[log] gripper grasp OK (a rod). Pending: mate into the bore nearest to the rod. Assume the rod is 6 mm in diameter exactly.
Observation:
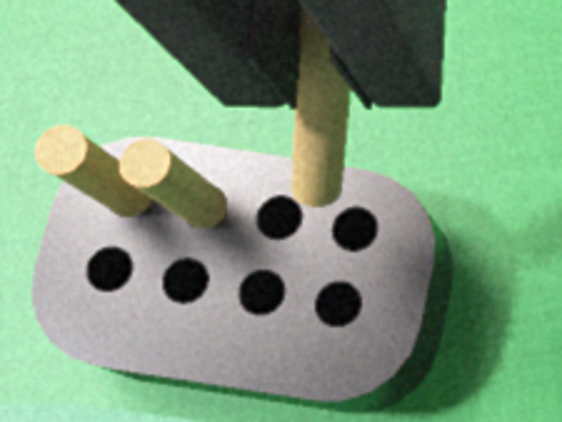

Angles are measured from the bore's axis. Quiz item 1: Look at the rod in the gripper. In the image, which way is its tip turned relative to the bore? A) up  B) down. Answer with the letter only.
B

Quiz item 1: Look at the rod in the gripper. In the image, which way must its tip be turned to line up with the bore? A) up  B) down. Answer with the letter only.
A

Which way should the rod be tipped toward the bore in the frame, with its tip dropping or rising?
rising

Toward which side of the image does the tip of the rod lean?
Left

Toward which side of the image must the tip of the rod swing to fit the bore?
Right
